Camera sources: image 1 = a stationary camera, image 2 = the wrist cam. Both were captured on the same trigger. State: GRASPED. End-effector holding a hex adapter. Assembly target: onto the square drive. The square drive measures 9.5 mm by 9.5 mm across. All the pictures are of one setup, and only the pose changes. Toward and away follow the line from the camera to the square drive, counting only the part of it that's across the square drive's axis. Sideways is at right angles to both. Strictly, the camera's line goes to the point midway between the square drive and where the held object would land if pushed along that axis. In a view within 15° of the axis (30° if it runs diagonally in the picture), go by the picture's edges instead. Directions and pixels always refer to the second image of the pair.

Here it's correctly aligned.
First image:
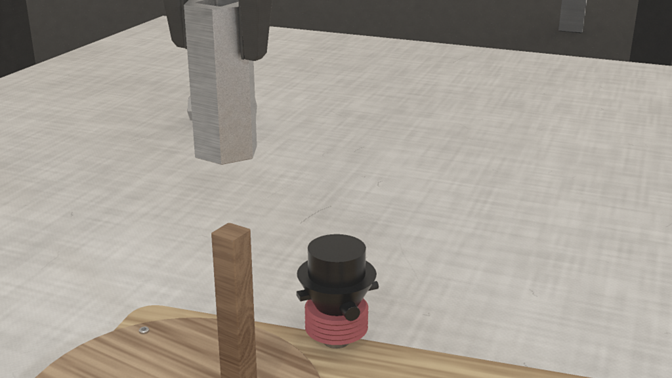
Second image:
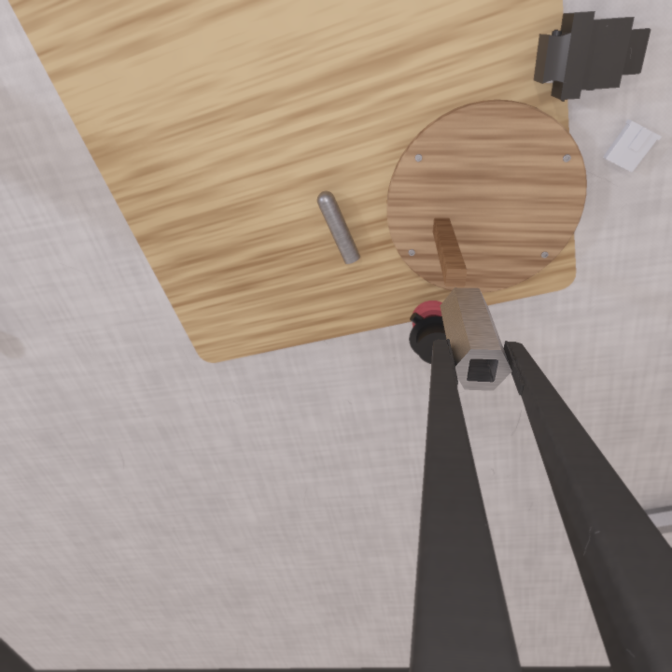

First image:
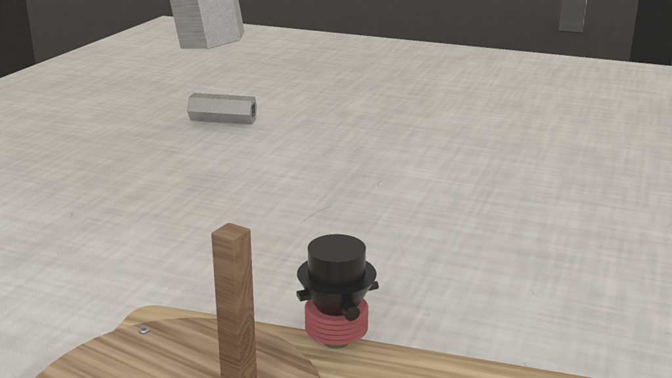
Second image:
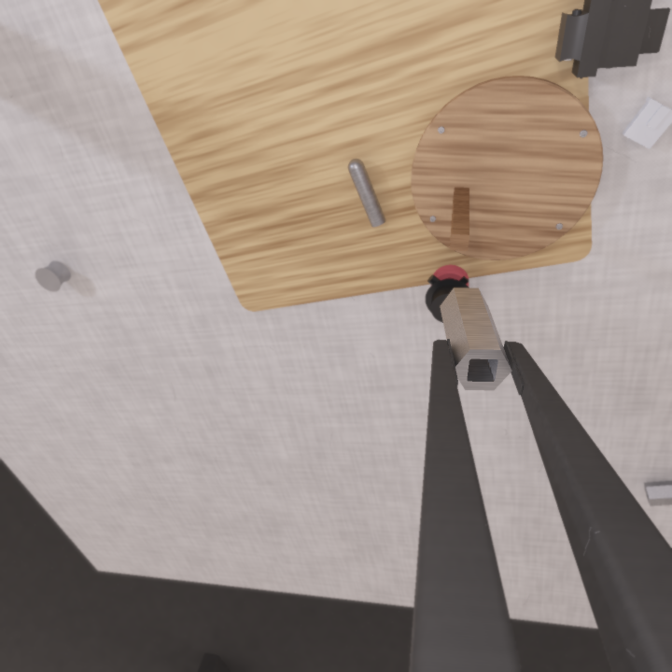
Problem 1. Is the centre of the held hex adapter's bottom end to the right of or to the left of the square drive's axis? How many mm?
2.7 mm right
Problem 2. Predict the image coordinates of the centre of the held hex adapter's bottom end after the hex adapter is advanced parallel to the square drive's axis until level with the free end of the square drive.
(464,243)

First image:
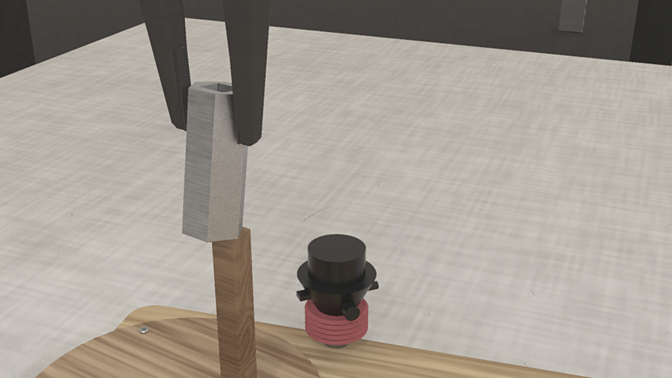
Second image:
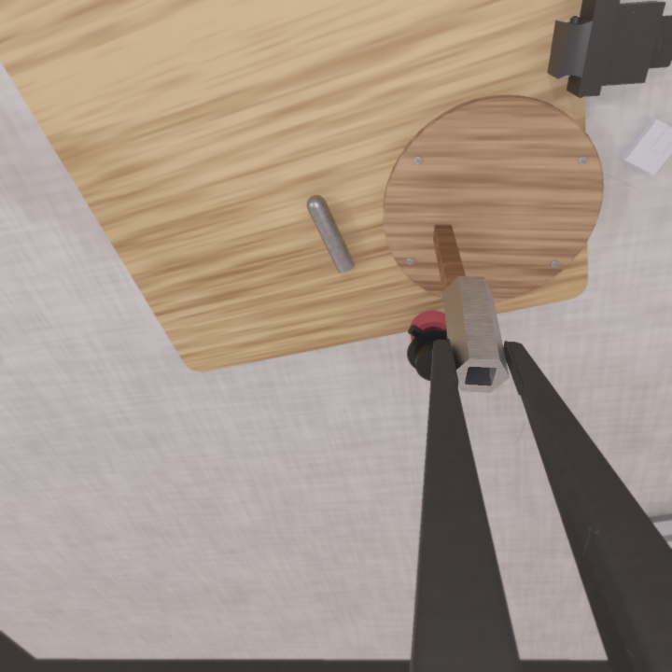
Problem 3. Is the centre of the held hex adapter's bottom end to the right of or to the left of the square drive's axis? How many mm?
4.7 mm right
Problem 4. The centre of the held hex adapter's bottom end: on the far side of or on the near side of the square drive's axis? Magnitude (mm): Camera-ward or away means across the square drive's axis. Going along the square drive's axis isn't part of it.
4.1 mm to the near side
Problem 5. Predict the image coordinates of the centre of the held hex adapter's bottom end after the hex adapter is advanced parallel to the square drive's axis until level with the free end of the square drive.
(467,291)

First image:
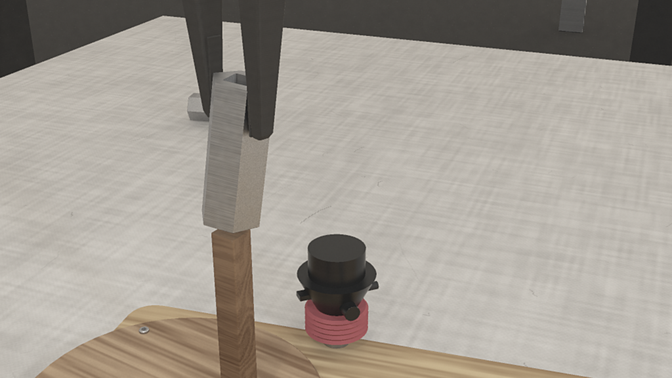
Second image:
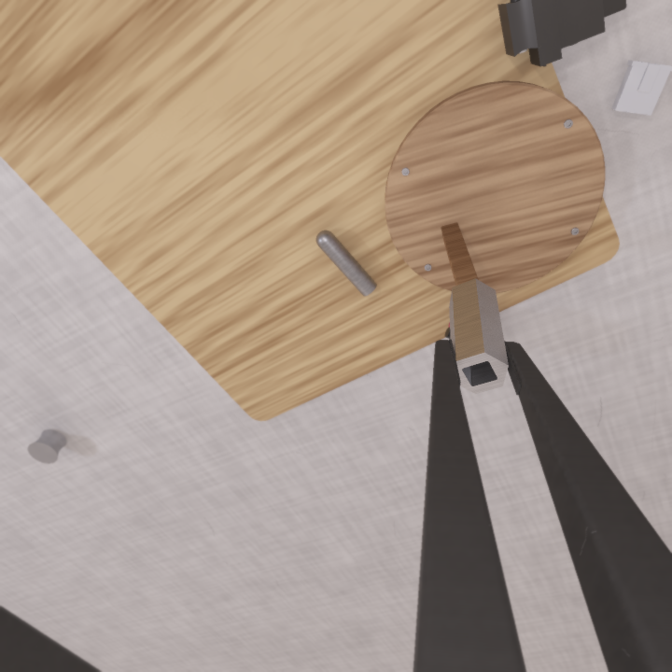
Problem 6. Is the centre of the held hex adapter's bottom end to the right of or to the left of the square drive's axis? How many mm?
0.0 mm
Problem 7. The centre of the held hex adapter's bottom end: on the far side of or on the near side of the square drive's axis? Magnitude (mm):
0.0 mm
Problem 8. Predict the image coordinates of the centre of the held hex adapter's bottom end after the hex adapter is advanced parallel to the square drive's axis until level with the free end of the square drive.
(470,293)
